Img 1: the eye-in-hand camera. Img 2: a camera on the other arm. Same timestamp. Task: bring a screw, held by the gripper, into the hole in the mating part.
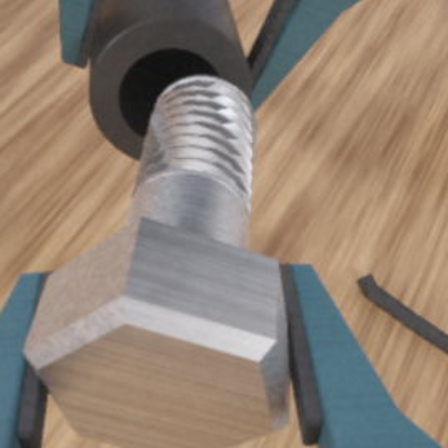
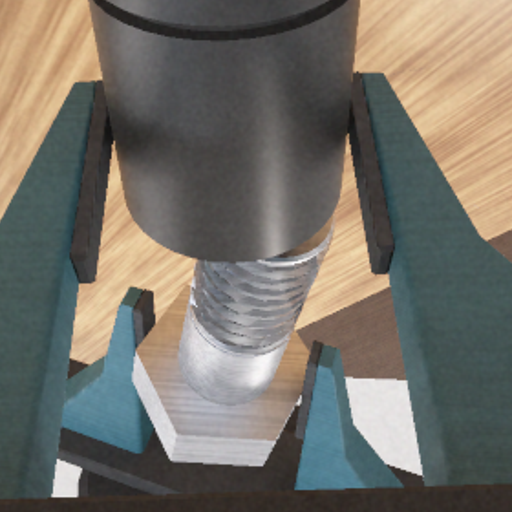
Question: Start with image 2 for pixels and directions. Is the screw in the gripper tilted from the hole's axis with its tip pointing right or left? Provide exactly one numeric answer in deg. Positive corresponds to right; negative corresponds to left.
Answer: 10

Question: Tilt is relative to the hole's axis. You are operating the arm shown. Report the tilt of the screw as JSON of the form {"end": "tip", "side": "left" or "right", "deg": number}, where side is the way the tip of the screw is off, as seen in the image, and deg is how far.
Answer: {"end": "tip", "side": "right", "deg": 10}

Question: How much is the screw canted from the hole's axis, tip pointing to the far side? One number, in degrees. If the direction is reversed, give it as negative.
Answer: -4

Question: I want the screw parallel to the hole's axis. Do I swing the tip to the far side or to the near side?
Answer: Far side
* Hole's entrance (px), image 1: [171, 99]
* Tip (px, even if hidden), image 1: [204, 121]
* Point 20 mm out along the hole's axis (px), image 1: [179, 161]
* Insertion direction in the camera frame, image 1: [-0.10, -0.75, 0.66]
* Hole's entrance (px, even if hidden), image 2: [232, 178]
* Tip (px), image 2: [273, 206]
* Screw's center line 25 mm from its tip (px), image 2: [246, 295]
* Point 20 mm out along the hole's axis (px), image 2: [236, 265]
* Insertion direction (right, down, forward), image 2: [-0.02, -0.76, -0.65]
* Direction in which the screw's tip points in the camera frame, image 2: [0.15, -0.69, -0.70]
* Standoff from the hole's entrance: 5.7 mm
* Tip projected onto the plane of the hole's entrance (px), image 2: [273, 179]
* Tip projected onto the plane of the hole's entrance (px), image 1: [201, 105]

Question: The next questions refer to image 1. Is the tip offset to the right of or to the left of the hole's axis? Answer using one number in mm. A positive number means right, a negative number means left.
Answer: 5.6

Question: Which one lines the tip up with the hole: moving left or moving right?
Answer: Left
